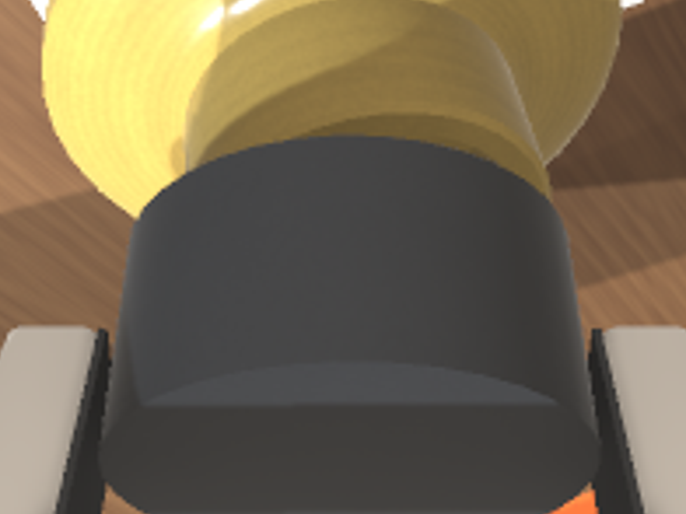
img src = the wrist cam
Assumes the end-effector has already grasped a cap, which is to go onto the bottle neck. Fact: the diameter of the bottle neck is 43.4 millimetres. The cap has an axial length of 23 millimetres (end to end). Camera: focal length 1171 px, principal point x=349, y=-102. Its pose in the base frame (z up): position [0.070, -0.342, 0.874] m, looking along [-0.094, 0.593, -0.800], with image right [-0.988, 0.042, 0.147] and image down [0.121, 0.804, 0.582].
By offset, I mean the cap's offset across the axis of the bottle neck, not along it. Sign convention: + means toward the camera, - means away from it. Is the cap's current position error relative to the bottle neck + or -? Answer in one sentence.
The error is +.
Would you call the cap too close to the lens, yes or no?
Yes
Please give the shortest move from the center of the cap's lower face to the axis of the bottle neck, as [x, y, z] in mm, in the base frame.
[-3.7, 3.5, 0.0]
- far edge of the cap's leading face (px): x=372, y=354
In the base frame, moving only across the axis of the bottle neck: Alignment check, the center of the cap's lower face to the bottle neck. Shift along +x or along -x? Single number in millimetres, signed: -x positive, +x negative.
3.7
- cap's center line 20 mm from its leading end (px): x=349, y=441
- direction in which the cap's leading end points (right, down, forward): [-0.01, -0.70, 0.72]
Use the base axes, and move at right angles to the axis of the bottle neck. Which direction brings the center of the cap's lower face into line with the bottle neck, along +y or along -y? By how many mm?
+y, 3.5 mm
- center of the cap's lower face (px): x=348, y=258
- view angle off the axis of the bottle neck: 53 degrees
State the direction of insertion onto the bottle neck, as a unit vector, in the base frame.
[0.00, 0.00, -1.00]
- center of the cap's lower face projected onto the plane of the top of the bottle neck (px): x=342, y=223
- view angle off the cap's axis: 61 degrees
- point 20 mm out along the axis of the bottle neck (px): x=406, y=394
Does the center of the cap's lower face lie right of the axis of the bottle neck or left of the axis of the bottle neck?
left
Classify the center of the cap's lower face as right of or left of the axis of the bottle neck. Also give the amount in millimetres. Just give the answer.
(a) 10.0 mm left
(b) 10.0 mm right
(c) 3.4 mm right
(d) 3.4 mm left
d
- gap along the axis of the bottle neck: 4.9 mm
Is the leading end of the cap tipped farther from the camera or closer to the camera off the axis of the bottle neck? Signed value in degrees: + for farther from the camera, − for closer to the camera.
-7
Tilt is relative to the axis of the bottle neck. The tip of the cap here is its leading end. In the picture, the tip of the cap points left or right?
right
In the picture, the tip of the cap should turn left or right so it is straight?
left
